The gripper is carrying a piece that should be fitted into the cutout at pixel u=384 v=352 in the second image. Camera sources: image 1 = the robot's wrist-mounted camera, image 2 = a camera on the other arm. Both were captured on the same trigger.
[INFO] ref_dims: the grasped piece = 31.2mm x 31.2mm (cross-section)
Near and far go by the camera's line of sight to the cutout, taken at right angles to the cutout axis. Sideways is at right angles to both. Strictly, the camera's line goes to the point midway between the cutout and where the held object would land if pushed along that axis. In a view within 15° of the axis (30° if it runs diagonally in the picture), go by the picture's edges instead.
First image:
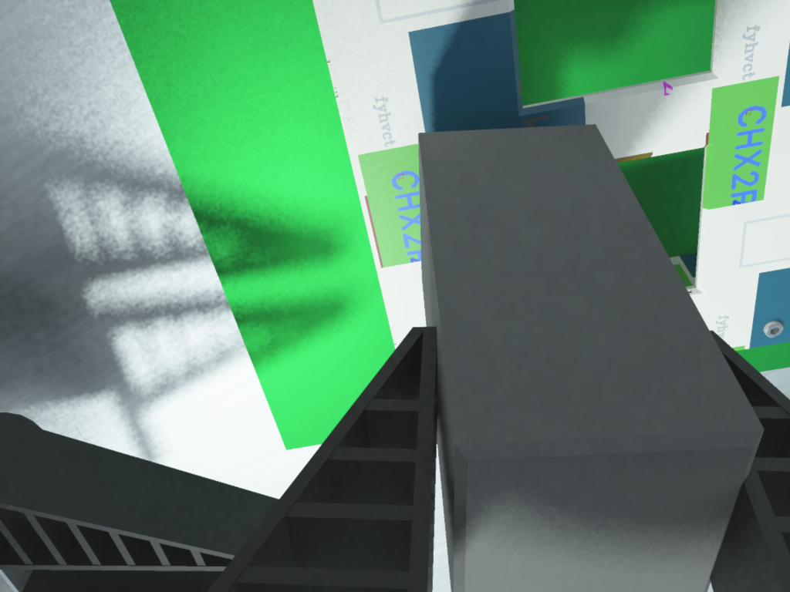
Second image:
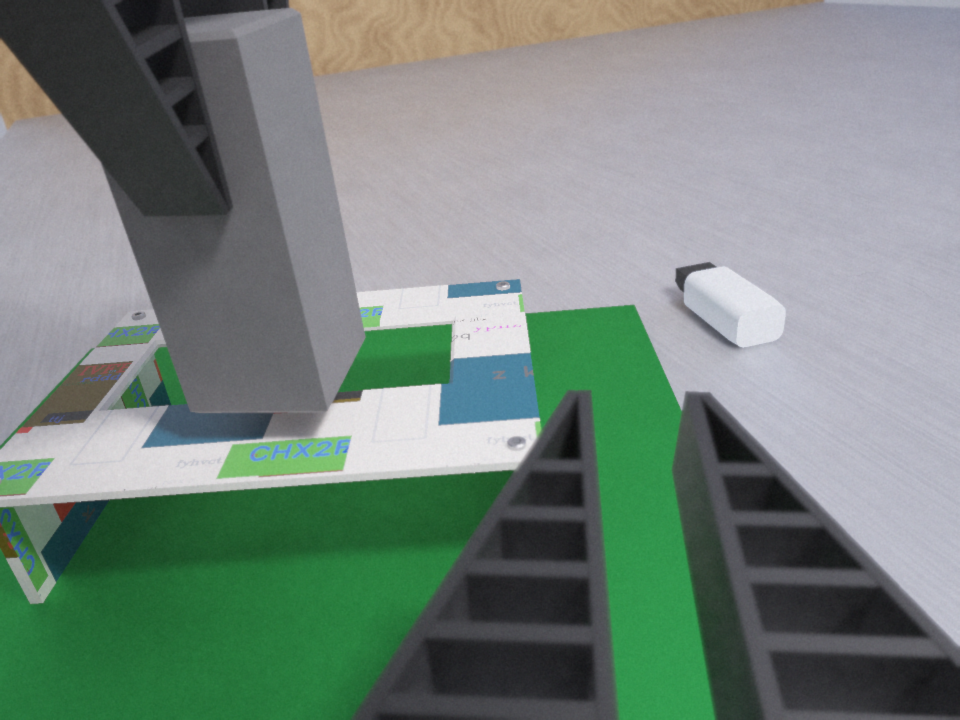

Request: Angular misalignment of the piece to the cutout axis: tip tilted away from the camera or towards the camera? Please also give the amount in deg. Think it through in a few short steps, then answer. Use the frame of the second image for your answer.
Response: Tip at (284, 376)
50 mm back along its center line: (226, 163)
If it were straight, that would be at (230, 161)
The difference has a component of 1.4 px towards the camera
At about 1.17 px/mm, that's 1.4 / 1.17 = 1.2 mm
Its tail end leans asin(1.2 / 50) = 1° that way, so its tip points away from the camera
Answer: Away, 1°
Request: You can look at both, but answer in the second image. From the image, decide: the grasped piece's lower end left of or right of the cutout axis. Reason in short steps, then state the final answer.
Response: Tip at (284, 376), cutout at (384, 352)
Gap along the axis ≈ 8.9 mm
Pushed straight in, it lands at (292, 408)
Its miss has a component of 101.2 px left
Scale that way ≈ 4.04 px/mm
Offset = 101.2 / 4.04 = 25.0 mm
Answer: Left
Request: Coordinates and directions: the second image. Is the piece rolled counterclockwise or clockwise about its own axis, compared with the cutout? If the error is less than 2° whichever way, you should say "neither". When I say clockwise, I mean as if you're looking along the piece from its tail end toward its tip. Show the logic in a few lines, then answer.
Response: Across its tip, its midline runs from (226, 377) to (344, 375)
Matched to the cutout, that would run from (223, 381) to (345, 371)
So it's rolled about 8° clockwise
Answer: Clockwise
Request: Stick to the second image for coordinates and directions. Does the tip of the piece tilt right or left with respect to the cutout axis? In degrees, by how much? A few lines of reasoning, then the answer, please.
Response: Tip at (284, 376)
50 mm back along its center line: (226, 163)
If it were straight, that would be at (230, 161)
The difference has a component of 4.1 px left
At about 5.22 px/mm, that's 4.1 / 5.22 = 0.8 mm
Its tail end leans asin(0.8 / 50) = 1° that way, so its tip points right
Answer: Right, 1°
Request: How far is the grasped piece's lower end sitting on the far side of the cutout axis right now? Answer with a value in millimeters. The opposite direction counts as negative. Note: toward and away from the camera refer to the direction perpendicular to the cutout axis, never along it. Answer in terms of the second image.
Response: -18.8
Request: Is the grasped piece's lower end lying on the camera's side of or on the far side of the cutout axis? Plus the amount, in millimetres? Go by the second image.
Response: Camera's side, 18.8 mm
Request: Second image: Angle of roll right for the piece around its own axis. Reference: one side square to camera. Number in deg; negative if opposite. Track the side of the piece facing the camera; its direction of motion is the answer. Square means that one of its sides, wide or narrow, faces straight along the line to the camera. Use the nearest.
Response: -27
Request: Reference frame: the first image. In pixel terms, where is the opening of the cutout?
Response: (618, 239)
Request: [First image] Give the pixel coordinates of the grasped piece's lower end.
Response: (502, 202)
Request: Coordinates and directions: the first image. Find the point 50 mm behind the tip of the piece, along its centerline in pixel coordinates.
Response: (551, 384)
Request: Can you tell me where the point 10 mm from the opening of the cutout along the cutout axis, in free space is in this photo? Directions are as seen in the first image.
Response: (632, 266)
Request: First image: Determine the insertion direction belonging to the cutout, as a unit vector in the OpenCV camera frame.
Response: [-0.06, -0.60, 0.80]
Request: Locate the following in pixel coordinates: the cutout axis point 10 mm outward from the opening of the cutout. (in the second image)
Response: (378, 318)
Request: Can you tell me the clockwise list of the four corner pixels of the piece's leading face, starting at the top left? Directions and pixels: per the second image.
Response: (250, 346), (360, 344), (325, 412), (199, 412)
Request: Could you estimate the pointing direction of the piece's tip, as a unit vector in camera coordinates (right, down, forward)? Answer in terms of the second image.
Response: [0.09, 0.85, 0.51]
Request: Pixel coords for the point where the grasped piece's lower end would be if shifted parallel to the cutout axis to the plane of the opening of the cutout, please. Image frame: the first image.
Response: (494, 179)
